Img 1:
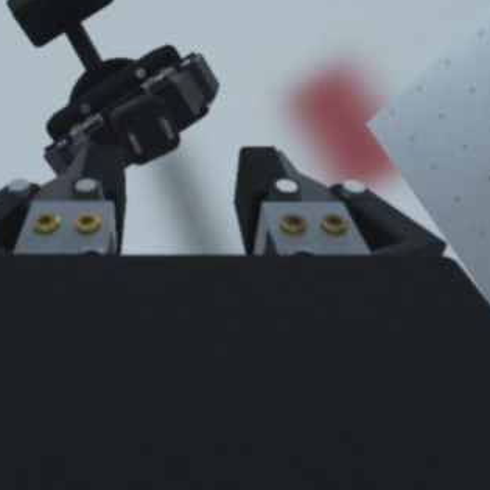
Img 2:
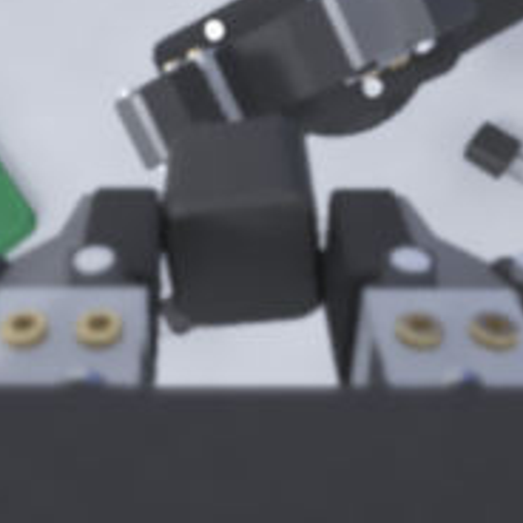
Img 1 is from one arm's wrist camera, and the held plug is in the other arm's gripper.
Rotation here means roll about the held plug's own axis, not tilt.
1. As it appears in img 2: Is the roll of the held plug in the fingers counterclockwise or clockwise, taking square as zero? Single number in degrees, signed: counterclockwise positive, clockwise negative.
8
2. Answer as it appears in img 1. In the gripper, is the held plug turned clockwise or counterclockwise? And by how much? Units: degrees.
8° clockwise
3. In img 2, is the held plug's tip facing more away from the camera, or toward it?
away
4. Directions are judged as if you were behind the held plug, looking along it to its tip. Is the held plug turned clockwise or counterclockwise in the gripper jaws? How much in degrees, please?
8° counterclockwise
